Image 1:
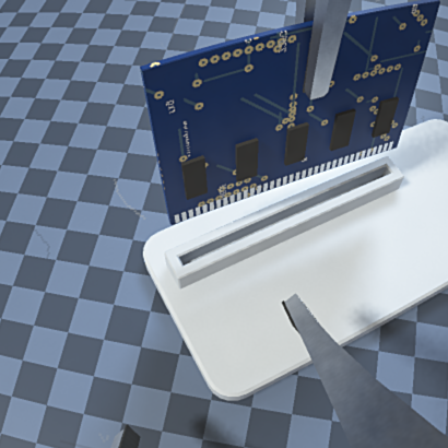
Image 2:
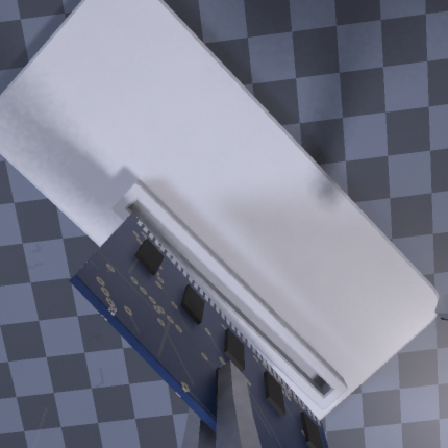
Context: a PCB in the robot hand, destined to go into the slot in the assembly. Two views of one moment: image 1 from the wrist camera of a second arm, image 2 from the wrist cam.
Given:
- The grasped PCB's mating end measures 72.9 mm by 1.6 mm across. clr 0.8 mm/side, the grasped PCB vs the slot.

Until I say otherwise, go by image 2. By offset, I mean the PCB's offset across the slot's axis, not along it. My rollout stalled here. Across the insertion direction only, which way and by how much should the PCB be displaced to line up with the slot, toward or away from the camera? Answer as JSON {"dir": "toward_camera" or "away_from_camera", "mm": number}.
{"dir": "toward_camera", "mm": 2.3}

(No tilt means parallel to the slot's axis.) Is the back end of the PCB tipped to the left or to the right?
left

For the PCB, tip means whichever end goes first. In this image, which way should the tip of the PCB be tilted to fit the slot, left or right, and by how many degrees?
Left, 2 degrees

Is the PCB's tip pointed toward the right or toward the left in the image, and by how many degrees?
Toward the right, 2°

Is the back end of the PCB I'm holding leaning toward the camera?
No.

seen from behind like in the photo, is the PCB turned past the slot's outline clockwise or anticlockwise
clockwise

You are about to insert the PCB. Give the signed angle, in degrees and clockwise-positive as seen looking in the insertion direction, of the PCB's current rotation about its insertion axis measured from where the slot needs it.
+5°

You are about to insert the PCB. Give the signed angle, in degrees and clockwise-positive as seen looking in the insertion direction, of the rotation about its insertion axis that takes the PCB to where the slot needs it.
-5°

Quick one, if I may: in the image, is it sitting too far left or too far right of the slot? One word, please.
left

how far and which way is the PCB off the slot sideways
1.5 mm left
